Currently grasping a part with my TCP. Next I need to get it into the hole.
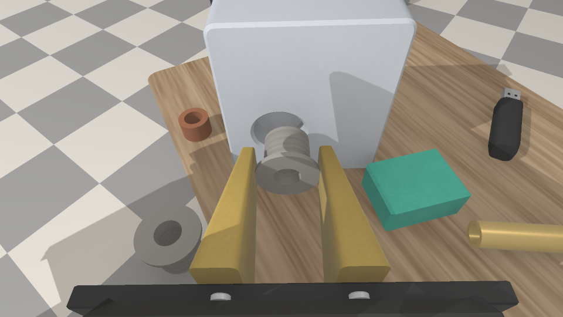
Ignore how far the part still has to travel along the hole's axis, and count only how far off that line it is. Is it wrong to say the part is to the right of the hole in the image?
No
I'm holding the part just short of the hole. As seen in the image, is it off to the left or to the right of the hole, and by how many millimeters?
To the right, 3.1 mm
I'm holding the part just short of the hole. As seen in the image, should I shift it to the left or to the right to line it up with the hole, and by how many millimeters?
To the left, 3.1 mm
